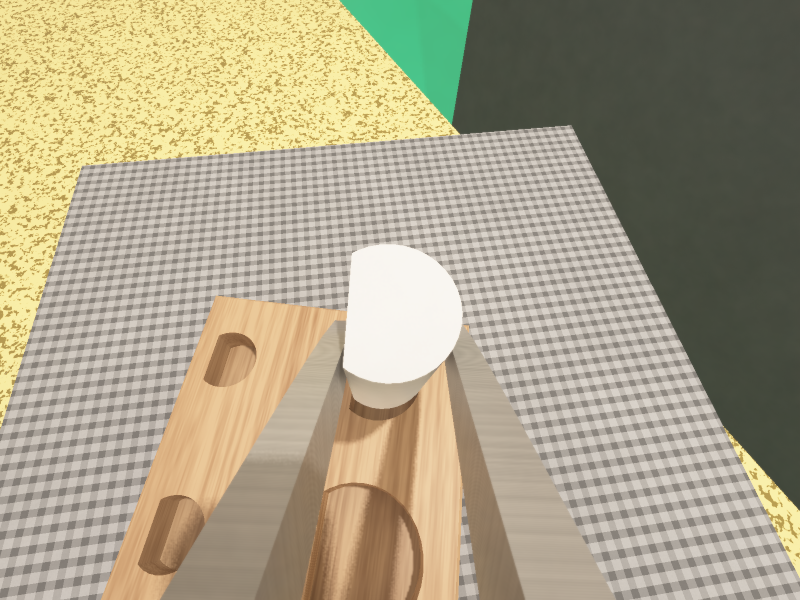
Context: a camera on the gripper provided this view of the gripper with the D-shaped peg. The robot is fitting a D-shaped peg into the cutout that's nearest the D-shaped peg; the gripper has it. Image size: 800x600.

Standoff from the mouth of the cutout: 23 mm
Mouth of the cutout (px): [378, 377]
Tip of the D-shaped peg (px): [382, 361]
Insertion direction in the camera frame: [-0.01, 0.46, 0.89]
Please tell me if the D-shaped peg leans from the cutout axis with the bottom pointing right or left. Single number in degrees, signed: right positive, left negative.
-2
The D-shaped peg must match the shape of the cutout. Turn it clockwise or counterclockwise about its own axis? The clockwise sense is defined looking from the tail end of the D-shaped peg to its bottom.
Clockwise
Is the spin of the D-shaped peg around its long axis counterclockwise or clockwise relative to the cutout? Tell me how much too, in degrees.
Counterclockwise, 5°
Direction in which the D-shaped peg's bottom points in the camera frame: [-0.05, 0.34, 0.94]
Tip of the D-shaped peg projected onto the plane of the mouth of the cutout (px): [383, 377]
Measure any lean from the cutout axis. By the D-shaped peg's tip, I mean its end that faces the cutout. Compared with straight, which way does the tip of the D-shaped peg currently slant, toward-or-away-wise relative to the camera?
Away from the camera
